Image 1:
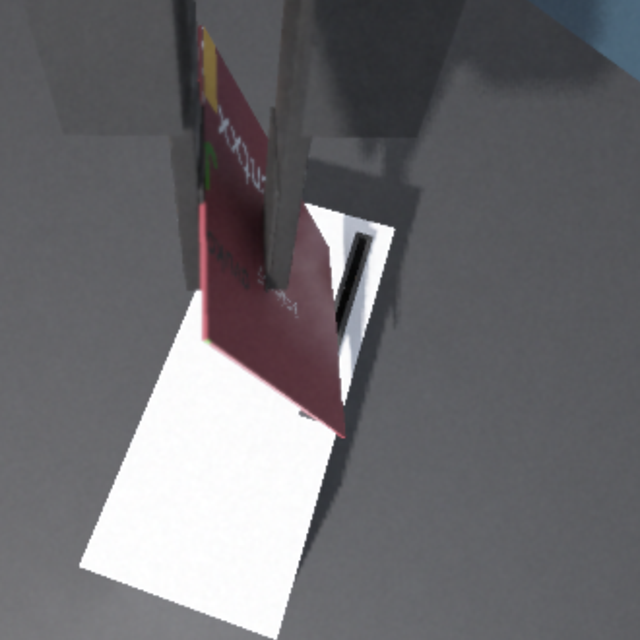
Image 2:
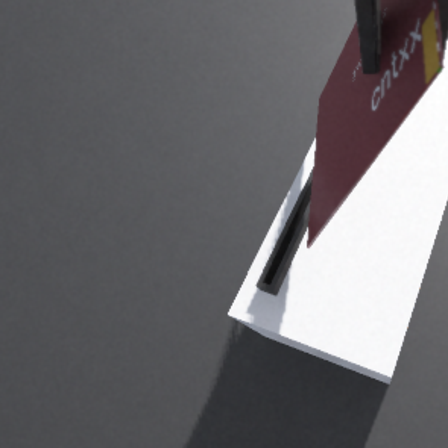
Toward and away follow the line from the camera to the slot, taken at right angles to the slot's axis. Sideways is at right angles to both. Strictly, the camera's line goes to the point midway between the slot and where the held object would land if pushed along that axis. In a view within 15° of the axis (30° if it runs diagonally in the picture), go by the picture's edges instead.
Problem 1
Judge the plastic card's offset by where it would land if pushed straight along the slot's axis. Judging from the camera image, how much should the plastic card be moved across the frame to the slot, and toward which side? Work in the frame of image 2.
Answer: 5.3 mm toward the left
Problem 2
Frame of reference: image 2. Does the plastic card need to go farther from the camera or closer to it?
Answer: Closer to the camera, by 7.3 mm.
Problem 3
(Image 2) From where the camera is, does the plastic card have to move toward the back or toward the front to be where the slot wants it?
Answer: front
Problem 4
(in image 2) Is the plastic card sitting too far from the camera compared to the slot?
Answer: Yes
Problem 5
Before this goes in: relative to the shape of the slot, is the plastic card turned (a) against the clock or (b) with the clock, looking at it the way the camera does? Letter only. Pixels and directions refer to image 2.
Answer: a
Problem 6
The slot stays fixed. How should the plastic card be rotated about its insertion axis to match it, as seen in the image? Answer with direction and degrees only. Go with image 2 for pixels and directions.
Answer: clockwise 20 degrees
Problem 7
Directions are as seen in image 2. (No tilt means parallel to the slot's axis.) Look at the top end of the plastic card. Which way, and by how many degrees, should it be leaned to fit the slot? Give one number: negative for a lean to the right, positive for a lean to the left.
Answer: +22°
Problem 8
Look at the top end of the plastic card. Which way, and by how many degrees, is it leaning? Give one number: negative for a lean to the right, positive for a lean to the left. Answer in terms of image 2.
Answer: -22°
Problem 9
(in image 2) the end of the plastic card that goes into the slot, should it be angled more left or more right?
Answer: right
